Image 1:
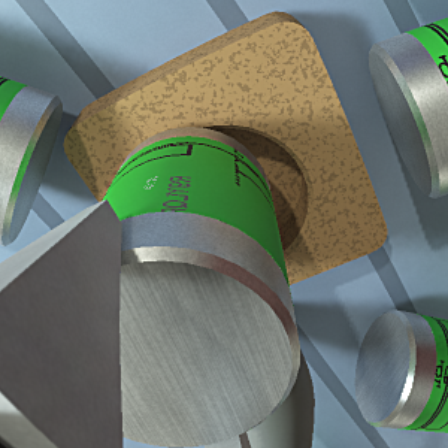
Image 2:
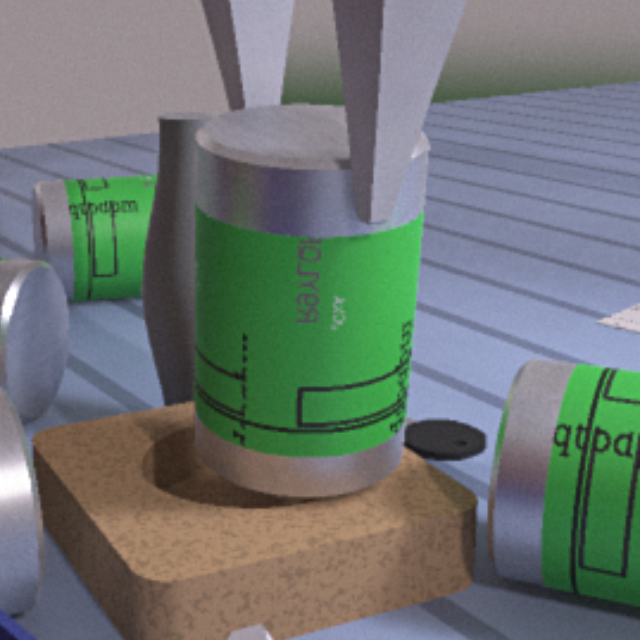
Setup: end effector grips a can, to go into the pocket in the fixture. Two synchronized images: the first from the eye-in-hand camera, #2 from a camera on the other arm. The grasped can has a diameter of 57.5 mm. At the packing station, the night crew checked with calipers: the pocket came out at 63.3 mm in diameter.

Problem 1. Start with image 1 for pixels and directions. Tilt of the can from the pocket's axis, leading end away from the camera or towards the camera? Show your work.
If it were straight, the can would be seen about 29° from end-on
It's seen about 24° from end-on
Its rear end leans 29 - 24 = 5° towards the camera, so its leading end points away from the camera
Answer: away
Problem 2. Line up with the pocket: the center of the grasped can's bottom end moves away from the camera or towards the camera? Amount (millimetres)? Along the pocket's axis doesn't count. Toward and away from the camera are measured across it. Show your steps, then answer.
Image 1: leading end at (191, 202), pocket at (225, 208)
Image 2: leading end at (297, 447), pocket at (252, 454)
Let g be the gap along the axis, d the offset away from image 1's camera, and s the offset to the right in image 1
s ≈ -12.6 mm
In image 1 it looks -3.2 mm out along the axis: 0.5 g + 0.86 d + 0.06 s = -3.2
In image 2 it looks 1.9 mm out along the axis: 0.91 g + 0.41 d = 1.9
Solving: g = 4.6 mm, d = -5.5 mm
Answer: away, 5.5 mm
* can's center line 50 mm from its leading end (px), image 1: (181, 273)
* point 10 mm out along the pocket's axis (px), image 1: (226, 222)
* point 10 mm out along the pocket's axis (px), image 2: (252, 421)
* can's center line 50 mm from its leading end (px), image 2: (305, 279)
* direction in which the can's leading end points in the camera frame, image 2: [-0.01, 0.92, 0.40]
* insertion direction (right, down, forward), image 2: [0.02, 0.95, 0.30]
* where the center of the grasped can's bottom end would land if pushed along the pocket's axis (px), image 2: (297, 462)
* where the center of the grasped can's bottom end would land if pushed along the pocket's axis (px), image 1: (192, 196)
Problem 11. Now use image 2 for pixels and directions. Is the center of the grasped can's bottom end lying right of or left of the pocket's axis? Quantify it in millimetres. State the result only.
right, 12.6 mm
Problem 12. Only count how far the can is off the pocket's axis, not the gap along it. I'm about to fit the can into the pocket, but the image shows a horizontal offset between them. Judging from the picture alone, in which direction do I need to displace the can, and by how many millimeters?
Left, 12.6 mm.
